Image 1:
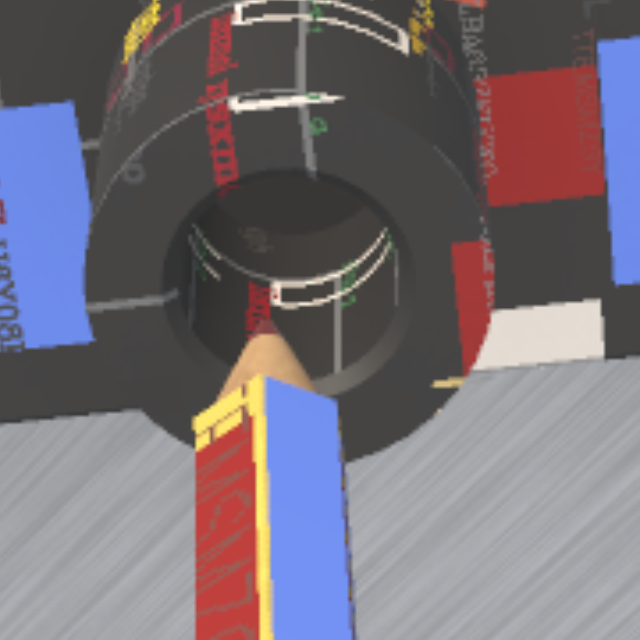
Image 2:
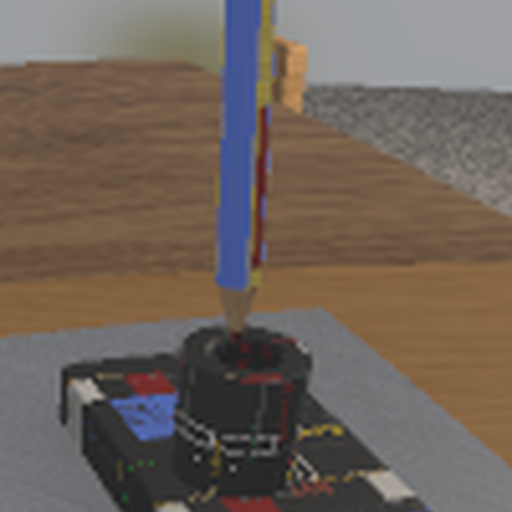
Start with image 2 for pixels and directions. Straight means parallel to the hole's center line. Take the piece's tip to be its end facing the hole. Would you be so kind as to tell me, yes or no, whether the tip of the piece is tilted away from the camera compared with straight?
Yes
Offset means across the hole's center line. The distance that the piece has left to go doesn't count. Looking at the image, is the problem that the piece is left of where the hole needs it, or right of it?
It's left of it.
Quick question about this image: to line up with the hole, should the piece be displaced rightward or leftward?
It should be displaced rightward.
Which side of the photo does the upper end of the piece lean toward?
The left.
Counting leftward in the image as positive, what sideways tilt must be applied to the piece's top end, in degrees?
-3°
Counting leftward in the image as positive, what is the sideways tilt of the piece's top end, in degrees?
3°
